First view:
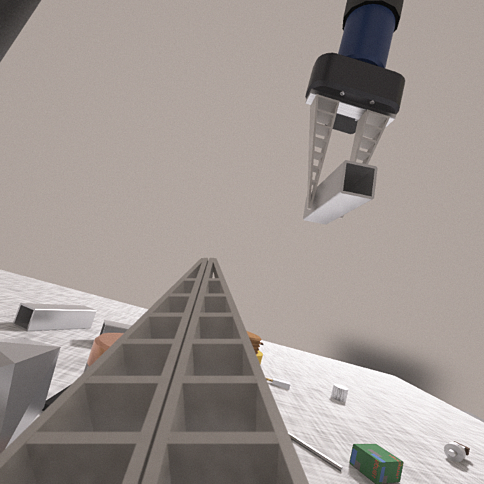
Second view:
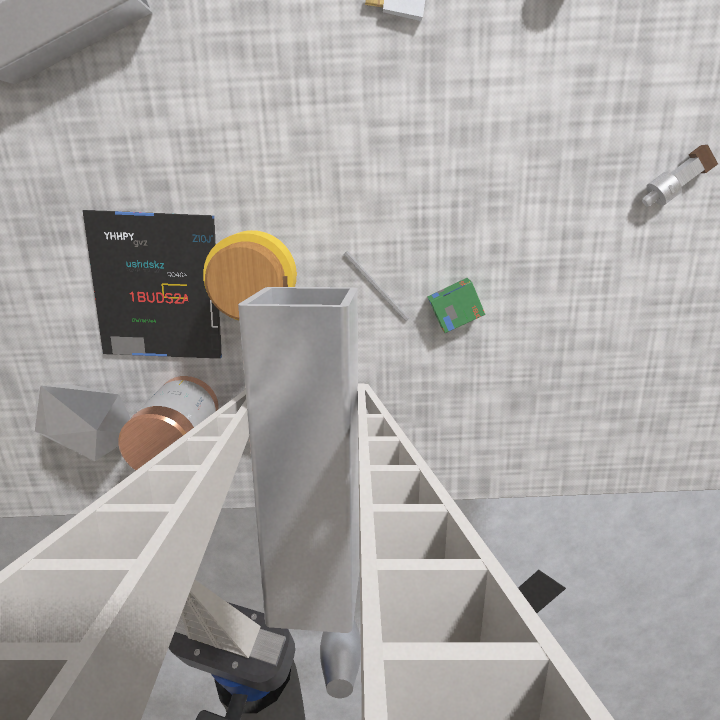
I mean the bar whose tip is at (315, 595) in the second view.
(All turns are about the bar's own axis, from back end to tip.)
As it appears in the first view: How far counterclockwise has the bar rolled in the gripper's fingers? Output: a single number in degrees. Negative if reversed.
5

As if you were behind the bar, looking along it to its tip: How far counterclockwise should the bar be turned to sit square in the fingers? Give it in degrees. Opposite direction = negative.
5

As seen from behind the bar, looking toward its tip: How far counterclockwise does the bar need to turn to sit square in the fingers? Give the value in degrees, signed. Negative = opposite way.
5

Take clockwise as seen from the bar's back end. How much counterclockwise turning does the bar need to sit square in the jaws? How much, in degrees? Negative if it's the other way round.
5
